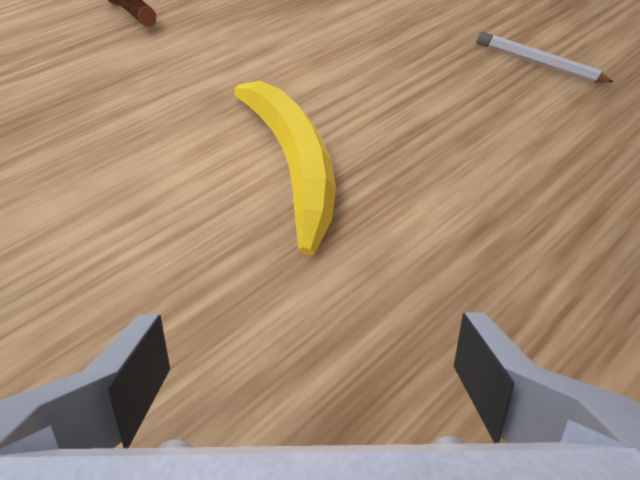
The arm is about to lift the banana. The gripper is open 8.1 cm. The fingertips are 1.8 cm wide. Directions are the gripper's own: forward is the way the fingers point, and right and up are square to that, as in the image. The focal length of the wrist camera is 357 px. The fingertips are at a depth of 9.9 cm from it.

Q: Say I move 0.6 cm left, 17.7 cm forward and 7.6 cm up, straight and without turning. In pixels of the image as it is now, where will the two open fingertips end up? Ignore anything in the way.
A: (241, 79) and (364, 80)

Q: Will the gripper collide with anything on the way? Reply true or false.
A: false

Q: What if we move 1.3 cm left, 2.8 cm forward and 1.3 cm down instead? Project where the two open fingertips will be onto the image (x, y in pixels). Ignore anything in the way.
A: (166, 324) and (389, 322)

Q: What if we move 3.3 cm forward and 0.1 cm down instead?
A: (201, 287) and (423, 286)

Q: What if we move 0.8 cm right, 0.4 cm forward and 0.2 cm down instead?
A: (201, 337) and (479, 335)

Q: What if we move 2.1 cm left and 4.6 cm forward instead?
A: (158, 269) and (362, 268)
